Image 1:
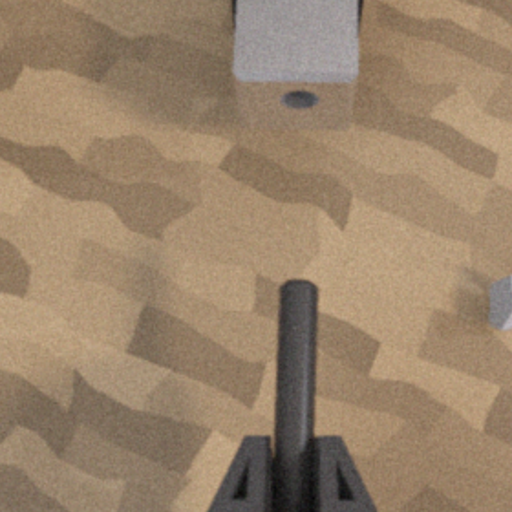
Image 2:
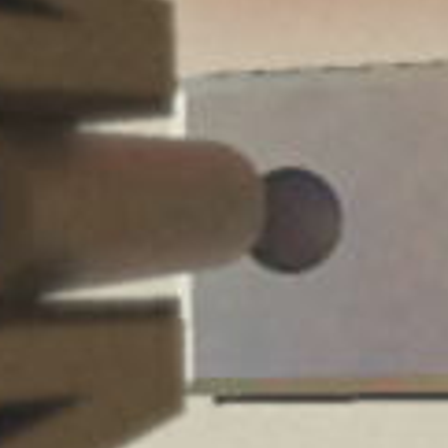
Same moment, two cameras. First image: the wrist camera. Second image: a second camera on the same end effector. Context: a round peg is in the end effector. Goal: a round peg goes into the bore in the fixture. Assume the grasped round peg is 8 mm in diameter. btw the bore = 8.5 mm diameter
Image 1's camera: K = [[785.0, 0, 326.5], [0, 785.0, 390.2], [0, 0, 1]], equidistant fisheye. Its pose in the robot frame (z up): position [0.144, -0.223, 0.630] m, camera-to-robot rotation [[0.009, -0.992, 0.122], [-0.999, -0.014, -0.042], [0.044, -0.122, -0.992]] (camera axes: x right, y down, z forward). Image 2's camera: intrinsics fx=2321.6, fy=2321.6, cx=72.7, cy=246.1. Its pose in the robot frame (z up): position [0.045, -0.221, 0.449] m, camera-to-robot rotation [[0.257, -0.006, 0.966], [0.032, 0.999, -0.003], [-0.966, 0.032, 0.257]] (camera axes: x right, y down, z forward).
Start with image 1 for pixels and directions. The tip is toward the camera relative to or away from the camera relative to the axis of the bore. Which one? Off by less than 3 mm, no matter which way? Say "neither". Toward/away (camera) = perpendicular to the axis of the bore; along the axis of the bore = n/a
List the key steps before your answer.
Tip at [299, 282], bore at [299, 100]
Gap along the axis ≈ 40.4 mm
Pushed straight in, it lands at [301, 103]
Its miss has a component of 3.7 px away from the camera
Scale that way ≈ 2.15 px/mm
Offset = 3.7 / 2.15 = 1.7 mm
Answer: neither
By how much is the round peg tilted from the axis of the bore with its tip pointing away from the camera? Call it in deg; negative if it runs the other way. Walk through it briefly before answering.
If it were straight, the round peg would be seen about 75° from end-on
It's seen about 74° from end-on
Its back end leans 75 - 74 = 1° toward the camera, so its tip points away from the camera
Answer: 1
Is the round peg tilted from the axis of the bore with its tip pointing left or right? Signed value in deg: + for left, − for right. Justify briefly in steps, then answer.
Tip at [299, 282]
30 mm back along its center line: [294, 432]
If it were straight, that would be at [298, 432]
The difference has a component of 3.9 px left
At about 5.14 px/mm, that's 3.9 / 5.14 = 0.8 mm
Its back end leans asin(0.8 / 30) = 2° that way, so its tip points right
Answer: -2
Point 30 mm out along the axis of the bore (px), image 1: [297, 230]
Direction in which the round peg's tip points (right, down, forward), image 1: [0.03, -0.99, 0.14]
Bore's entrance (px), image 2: [289, 220]
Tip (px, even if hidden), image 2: [206, 205]
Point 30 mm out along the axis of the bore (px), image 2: [213, 215]
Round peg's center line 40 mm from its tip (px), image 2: [10, 211]
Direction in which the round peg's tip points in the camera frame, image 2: [0.28, -0.02, 0.96]
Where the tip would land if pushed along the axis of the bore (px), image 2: [311, 214]
